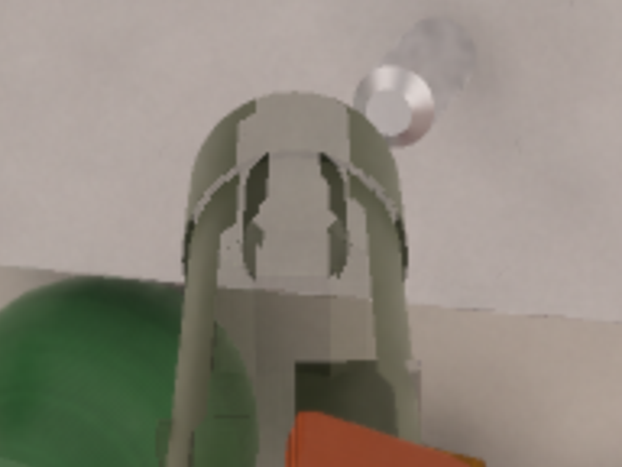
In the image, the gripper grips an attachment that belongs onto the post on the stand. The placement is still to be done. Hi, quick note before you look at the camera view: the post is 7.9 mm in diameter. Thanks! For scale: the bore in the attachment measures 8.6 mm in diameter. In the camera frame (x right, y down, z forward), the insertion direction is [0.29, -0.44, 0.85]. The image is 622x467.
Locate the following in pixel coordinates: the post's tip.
[388, 112]
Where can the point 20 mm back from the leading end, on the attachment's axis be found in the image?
[295, 274]
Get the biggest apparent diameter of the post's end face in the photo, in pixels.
47
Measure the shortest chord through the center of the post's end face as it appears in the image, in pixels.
44
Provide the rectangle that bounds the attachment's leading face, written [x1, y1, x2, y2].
[190, 91, 399, 291]
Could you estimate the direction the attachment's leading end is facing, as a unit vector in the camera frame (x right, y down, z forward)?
[0.00, -0.44, 0.90]
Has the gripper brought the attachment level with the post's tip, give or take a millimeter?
No
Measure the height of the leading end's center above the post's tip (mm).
26
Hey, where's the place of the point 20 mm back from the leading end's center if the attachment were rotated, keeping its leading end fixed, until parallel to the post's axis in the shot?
[220, 276]
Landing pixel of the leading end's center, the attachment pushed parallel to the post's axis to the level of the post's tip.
[375, 102]
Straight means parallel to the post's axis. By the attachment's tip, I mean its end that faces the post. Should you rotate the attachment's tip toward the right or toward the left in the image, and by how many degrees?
Toward the right, 17°
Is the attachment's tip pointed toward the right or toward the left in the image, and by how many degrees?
Toward the left, 17°
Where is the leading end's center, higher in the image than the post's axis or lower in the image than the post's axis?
Higher
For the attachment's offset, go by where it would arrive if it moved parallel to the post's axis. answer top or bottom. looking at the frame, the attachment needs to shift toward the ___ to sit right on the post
bottom
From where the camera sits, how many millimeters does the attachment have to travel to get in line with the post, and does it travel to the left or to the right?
1 mm, to the right
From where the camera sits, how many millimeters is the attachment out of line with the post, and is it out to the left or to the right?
1 mm, to the left
